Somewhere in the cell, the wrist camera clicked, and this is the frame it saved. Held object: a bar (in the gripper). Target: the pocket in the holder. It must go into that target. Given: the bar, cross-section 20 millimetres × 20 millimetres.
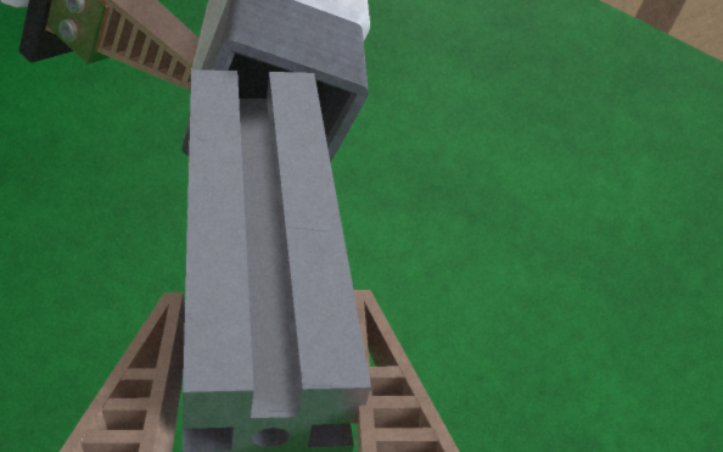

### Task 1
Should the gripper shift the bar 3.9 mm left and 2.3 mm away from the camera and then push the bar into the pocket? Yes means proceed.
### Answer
No. That move goes the wrong way. Tilt the bar's back end 7 degrees left, pivoting on its tip. Roll it 16 degrees clockwise, as seen from its back end. Move the bar 3.9 mm right and 2.3 mm away from the camera. Then guide it straight in.
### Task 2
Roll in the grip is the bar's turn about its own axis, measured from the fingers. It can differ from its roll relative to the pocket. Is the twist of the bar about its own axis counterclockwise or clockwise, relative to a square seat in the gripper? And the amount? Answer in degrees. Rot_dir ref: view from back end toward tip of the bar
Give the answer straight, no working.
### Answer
Clockwise, 7 degrees
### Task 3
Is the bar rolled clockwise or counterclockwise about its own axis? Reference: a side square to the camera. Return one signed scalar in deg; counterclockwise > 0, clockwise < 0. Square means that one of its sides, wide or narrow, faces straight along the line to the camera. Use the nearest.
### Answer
-6
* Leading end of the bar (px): (249, 118)
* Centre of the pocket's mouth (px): (272, 122)
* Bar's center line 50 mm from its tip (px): (267, 380)
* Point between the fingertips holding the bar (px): (268, 310)
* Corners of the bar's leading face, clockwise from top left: (191, 69), (314, 72), (301, 162), (190, 161)
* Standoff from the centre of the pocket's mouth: 2.7 mm
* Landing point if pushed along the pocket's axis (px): (251, 109)
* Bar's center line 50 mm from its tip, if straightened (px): (219, 370)
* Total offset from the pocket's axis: 4.5 mm
